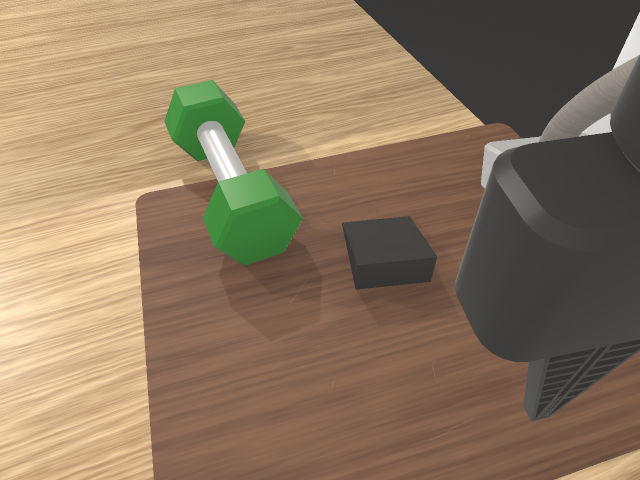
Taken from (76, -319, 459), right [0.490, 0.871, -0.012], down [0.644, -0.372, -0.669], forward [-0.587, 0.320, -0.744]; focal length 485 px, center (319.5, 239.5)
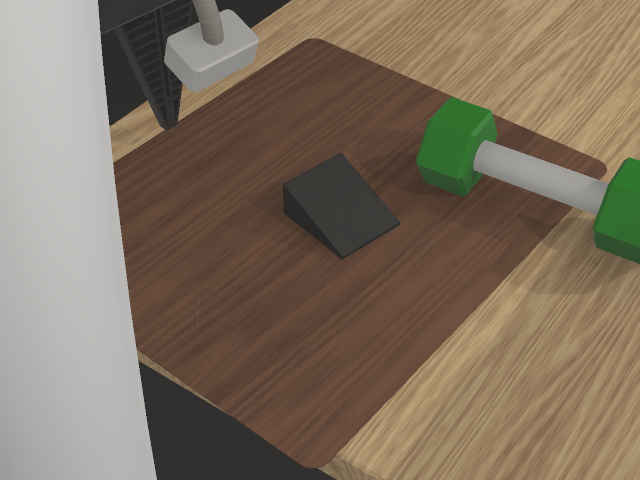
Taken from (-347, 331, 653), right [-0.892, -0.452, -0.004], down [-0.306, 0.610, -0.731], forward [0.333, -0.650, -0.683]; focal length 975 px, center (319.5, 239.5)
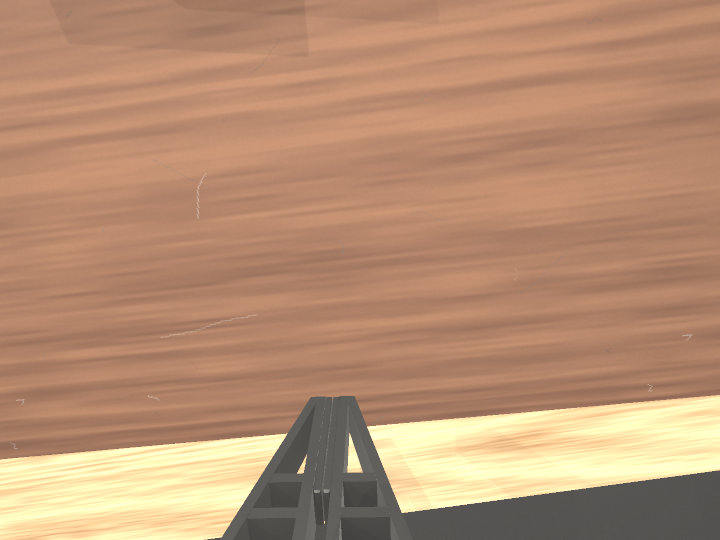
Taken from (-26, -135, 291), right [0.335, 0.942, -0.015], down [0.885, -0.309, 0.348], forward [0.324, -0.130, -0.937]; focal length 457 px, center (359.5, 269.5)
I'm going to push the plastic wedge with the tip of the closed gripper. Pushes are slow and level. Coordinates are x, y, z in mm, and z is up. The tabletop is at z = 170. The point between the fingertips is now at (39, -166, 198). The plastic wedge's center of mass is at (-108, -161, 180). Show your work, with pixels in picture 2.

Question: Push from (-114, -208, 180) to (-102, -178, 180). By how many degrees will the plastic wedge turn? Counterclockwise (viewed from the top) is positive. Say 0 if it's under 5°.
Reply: Center of mass: (333, 202)
Path: (368, 169) to (336, 187)
Looking along the push, its line passes 12 mm right of the center of mass.
Pushing on the right turns it counterclockwise.
Answer: 17
